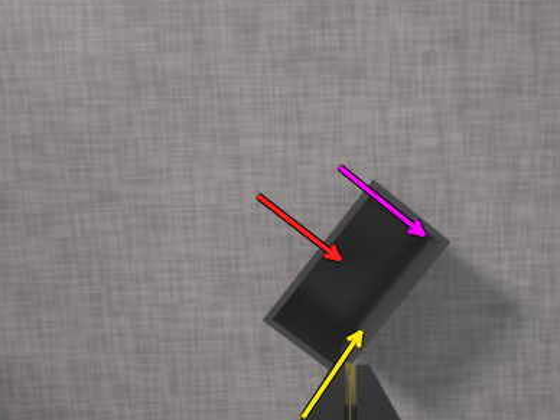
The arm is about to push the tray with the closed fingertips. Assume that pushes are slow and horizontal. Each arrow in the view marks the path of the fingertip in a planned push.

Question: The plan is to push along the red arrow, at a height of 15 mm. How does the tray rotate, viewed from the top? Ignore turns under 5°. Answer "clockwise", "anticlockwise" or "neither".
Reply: neither
